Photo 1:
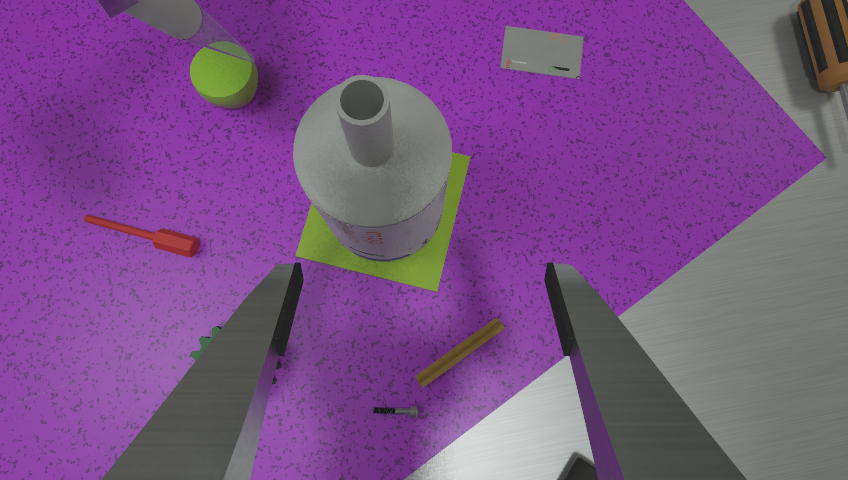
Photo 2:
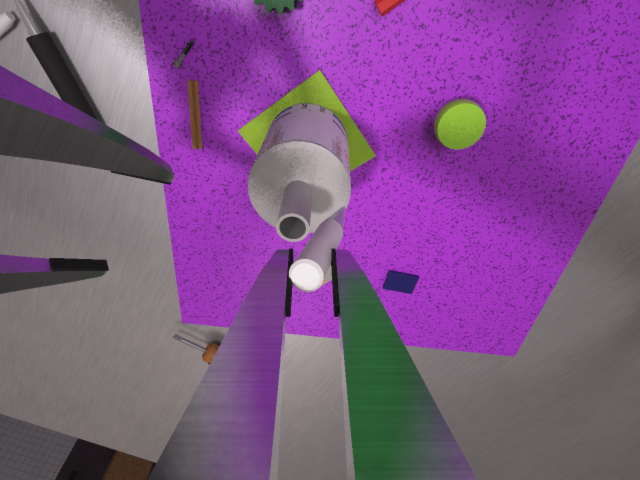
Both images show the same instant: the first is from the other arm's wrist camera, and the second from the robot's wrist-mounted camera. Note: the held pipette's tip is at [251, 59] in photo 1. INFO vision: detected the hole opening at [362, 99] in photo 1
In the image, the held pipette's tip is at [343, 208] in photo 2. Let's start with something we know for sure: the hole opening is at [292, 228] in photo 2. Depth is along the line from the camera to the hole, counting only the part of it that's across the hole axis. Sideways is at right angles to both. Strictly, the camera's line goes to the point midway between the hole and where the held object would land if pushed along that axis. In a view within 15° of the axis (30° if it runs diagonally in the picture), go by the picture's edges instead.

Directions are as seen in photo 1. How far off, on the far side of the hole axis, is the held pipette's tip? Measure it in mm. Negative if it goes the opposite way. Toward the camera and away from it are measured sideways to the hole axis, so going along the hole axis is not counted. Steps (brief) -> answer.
Photo 1: tip at [251, 59], hole at [362, 99]
Photo 2: tip at [343, 208], hole at [292, 228]
Let g be the gap along the axis, d the offset away from photo 1's camera, and s the offset to the right in photo 1
s ≈ -28.9 mm
In photo 1 it looks 19.0 mm out along the axis: 0.46 g + 0.88 d + 0.15 s = 19.0
In photo 2 it looks 23.2 mm across the axis (right is positive): 0.99 d - 0.15 s = 23.2
Solving: g = 14.3 mm, d = 19.1 mm
Answer: 19.1
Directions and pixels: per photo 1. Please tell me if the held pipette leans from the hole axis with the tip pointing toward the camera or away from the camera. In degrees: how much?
Away, 14°
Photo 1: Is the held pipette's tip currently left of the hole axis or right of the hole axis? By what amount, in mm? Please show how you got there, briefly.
Tip at [251, 59], hole at [362, 99]
Gap along the axis ≈ 13.9 mm
Pushed straight in, it lands at [264, 80]
Its miss has a component of 84.1 px left
Scale that way ≈ 2.91 px/mm
Offset = 84.1 / 2.91 = 28.9 mm
Answer: Left, 28.9 mm
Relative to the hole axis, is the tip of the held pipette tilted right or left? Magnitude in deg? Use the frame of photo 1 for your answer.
Right, 12°
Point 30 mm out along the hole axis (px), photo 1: [351, 51]
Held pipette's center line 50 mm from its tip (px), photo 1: [160, 5]
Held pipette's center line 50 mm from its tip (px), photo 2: [326, 238]
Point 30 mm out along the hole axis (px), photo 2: [287, 260]
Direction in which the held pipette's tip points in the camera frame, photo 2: [0.20, -0.29, 0.94]
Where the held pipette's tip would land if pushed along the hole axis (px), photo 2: [343, 195]
